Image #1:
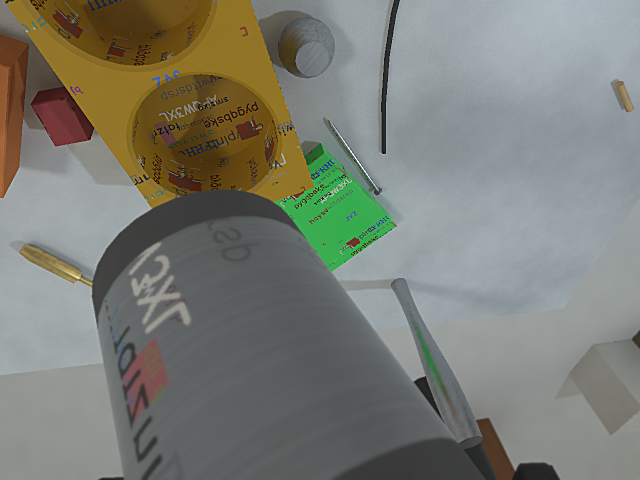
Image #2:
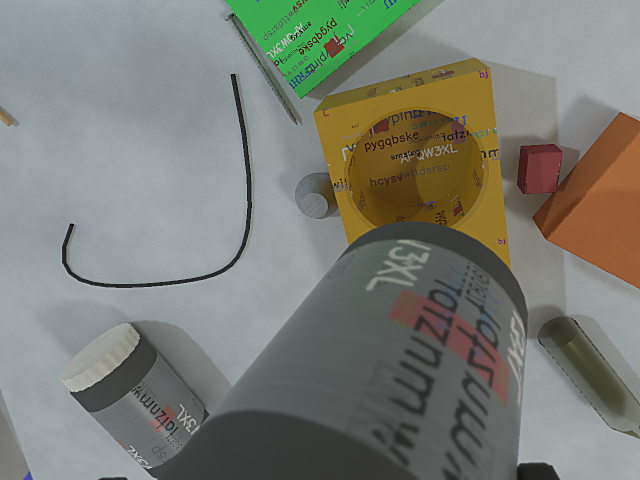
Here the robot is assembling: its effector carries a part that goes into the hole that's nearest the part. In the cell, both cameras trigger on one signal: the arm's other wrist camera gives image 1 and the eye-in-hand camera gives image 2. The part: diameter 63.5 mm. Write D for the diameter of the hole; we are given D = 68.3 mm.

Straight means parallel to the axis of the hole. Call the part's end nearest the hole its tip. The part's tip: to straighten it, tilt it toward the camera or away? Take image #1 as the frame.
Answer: Toward, by 2.9°.
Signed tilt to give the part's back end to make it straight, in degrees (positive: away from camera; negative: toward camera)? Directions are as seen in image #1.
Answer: +2.9°
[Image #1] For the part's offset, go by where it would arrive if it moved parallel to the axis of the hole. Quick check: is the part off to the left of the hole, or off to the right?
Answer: It's off to the left.
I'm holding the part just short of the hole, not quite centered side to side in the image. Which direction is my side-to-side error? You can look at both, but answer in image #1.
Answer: Leftward.
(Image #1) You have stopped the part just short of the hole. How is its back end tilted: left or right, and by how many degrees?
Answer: Right, 15.5°
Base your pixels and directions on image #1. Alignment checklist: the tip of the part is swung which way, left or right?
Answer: left
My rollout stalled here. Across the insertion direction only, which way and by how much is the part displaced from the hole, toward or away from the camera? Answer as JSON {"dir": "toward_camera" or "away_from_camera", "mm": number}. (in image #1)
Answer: {"dir": "toward_camera", "mm": 10.1}
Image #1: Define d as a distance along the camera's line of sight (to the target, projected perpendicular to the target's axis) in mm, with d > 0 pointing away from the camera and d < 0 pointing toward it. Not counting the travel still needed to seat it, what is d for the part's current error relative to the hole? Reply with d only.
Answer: -10.1
